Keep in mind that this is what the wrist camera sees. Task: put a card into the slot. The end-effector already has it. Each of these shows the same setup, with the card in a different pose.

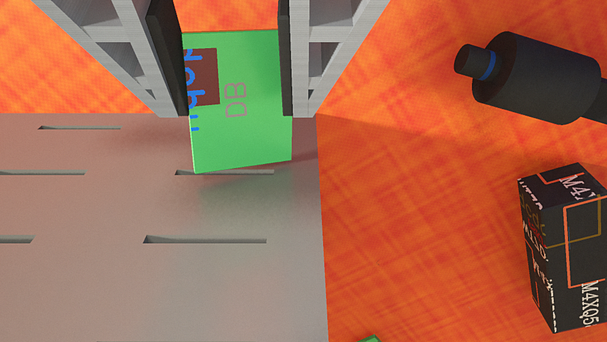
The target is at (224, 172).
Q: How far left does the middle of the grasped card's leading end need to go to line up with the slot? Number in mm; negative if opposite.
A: +4.9
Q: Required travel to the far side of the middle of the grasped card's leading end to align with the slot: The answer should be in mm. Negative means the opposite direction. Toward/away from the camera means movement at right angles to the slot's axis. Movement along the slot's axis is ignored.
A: +0.9
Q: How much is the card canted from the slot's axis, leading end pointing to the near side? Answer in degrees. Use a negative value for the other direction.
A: +5
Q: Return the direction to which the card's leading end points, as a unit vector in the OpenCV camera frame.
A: [-0.03, 0.89, 0.46]

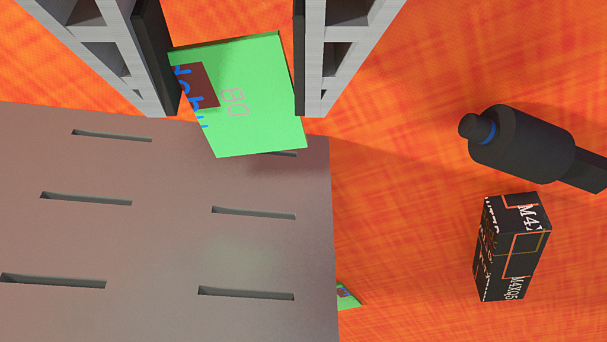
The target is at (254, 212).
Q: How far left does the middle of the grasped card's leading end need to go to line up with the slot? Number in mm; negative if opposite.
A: +0.2
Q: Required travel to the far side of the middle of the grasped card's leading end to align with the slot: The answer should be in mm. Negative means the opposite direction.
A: -3.5
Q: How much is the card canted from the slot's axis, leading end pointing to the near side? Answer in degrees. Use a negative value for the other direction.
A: +1
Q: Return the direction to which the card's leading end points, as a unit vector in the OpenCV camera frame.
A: [0.19, 0.65, 0.74]

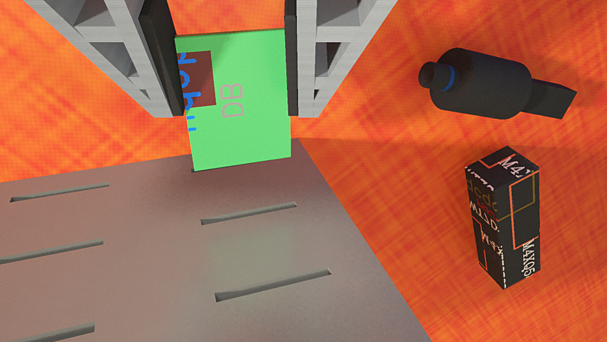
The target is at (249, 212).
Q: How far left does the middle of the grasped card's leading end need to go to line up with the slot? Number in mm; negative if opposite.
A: -0.6
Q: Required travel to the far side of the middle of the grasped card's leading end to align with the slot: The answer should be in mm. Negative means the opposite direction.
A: -5.8
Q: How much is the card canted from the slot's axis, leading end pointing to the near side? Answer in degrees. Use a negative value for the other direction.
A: -1
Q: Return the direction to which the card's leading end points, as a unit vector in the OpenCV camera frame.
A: [-0.01, 0.84, 0.55]

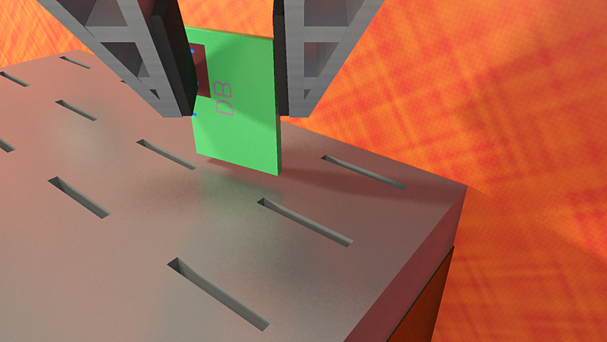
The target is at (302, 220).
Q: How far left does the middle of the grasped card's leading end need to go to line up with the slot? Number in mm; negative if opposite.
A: -14.0
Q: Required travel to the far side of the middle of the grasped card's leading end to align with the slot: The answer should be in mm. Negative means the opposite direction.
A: -20.8
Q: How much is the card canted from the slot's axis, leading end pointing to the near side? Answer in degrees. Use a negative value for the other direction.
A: 0
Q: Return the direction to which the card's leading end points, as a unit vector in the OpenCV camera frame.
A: [0.00, 0.84, 0.53]

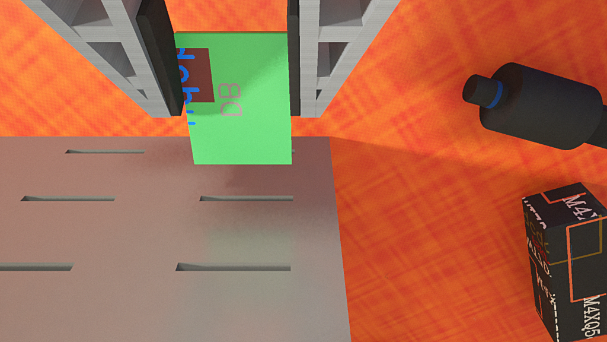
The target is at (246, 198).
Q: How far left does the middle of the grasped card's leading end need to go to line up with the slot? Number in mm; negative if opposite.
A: 0.0
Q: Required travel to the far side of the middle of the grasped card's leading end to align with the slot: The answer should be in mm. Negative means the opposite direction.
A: 0.0
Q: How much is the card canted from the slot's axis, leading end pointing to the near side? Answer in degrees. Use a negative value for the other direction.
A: 0
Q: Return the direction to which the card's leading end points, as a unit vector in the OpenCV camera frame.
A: [0.00, 0.84, 0.53]

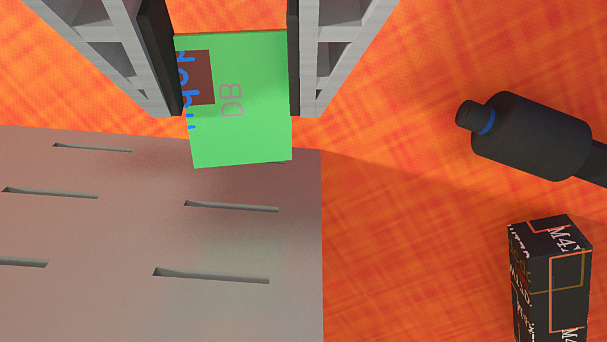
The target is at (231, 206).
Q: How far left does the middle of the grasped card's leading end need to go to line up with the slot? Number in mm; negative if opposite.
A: +3.1
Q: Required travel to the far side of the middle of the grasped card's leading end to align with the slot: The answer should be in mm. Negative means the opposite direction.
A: -1.3
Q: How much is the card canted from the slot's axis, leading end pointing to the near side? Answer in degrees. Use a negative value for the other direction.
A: 0
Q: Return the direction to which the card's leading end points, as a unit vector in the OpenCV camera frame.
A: [0.00, 0.84, 0.53]

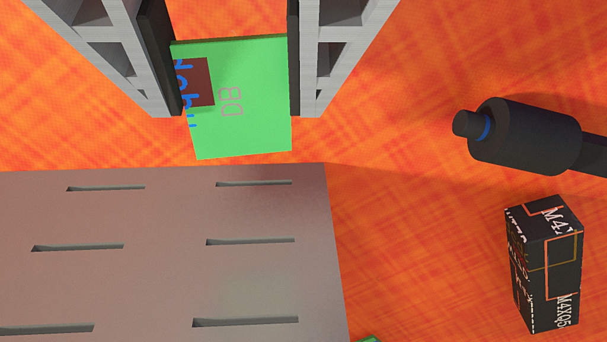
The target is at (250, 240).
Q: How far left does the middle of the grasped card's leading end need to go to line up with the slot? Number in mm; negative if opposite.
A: +0.8
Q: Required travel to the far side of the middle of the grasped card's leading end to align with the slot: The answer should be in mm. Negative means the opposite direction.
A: -7.8
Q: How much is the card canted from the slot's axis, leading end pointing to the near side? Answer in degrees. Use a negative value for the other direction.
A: -8
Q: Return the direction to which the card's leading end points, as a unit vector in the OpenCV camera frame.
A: [-0.01, 0.69, 0.72]
